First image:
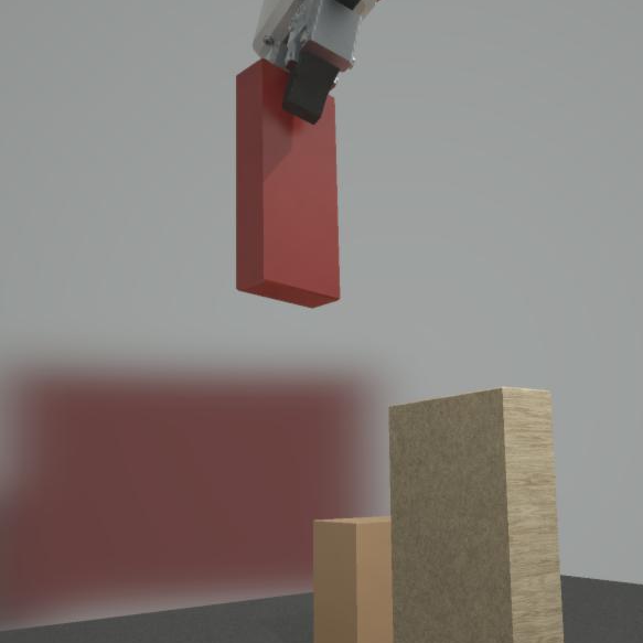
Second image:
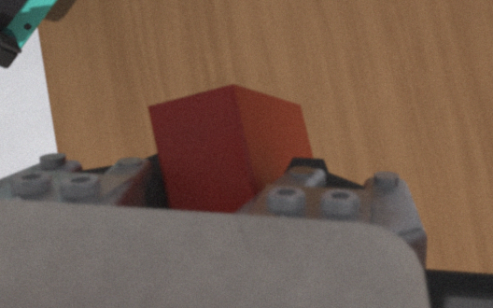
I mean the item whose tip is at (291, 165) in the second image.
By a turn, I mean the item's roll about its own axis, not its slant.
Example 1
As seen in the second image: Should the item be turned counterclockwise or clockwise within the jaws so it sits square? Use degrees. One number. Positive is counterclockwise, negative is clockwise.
-17
